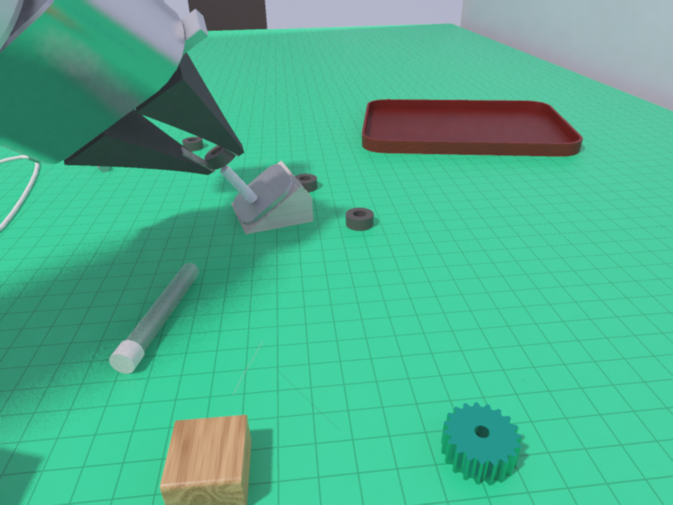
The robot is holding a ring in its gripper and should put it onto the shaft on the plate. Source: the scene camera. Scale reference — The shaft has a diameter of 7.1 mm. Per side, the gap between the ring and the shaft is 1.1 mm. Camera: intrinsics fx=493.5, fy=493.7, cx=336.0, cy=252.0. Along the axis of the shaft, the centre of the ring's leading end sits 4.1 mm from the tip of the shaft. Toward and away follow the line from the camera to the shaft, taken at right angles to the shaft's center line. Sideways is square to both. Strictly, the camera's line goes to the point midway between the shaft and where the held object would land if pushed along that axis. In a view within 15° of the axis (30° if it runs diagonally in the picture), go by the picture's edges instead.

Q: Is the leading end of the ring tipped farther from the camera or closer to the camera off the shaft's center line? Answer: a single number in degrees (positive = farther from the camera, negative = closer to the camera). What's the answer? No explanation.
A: -2

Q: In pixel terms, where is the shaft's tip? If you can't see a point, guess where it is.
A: [223, 168]

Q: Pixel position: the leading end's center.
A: [224, 160]

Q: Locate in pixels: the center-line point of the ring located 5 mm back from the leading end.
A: [219, 154]

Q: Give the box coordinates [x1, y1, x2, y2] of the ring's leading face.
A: [211, 151, 236, 170]

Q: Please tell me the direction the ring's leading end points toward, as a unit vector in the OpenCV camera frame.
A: [0.45, 0.70, 0.56]

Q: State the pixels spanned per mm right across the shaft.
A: 1.5

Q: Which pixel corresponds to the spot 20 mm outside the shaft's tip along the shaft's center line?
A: [202, 146]

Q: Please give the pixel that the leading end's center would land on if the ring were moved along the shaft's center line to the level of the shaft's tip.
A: [228, 165]

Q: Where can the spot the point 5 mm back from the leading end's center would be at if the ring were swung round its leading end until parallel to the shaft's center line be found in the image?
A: [219, 155]

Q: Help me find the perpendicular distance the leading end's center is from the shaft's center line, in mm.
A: 4.3 mm
